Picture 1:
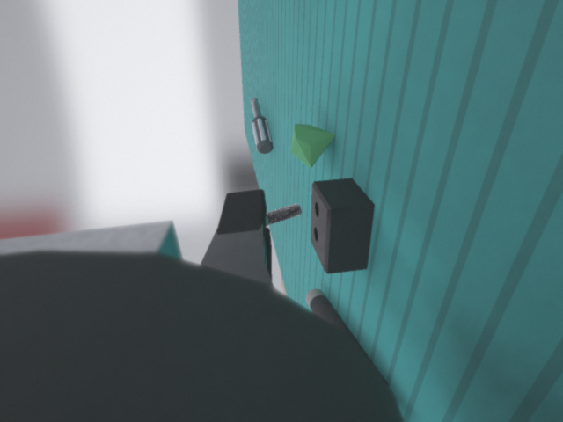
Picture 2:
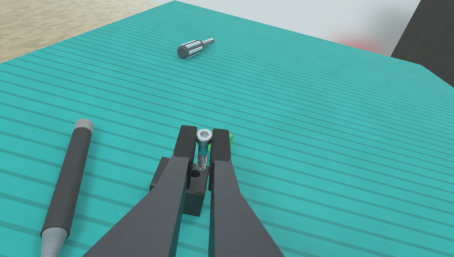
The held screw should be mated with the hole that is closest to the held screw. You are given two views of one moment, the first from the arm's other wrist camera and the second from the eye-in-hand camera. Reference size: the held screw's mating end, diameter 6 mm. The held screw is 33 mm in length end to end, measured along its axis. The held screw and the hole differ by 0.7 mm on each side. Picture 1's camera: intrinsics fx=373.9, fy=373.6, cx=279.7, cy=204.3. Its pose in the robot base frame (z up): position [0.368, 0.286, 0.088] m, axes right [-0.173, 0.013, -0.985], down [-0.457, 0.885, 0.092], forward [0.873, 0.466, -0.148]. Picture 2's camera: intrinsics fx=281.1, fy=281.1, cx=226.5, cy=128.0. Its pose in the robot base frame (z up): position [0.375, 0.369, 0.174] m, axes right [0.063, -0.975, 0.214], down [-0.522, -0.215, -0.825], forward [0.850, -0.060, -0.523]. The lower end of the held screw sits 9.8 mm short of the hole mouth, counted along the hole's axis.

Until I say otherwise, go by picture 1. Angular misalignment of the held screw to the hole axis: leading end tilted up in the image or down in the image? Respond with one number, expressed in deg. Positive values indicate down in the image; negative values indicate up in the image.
-11

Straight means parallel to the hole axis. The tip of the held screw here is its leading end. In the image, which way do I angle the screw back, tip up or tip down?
Tip down

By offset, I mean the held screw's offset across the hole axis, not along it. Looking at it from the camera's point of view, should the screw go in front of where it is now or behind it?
behind

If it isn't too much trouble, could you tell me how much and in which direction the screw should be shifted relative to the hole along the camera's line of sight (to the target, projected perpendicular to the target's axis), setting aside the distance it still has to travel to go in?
4.7 mm away from the camera

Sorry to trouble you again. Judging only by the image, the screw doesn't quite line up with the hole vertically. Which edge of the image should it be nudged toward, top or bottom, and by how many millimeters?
Bottom, 1.1 mm

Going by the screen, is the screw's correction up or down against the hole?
The correction is down on the screen.

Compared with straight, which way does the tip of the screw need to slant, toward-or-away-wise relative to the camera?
Toward the camera

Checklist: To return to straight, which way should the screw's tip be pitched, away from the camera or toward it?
The tip should be pitched 13° toward the camera.
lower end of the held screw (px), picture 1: (298, 209)
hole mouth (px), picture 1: (316, 209)
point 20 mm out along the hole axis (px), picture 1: (275, 213)
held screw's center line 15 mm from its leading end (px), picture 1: (269, 218)
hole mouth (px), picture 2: (194, 173)
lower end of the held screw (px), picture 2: (201, 167)
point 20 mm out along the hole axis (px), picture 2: (199, 150)
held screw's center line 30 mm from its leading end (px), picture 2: (204, 138)
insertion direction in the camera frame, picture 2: [-0.21, 0.83, 0.52]
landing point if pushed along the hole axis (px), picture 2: (198, 178)
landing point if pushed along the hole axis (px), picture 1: (319, 207)
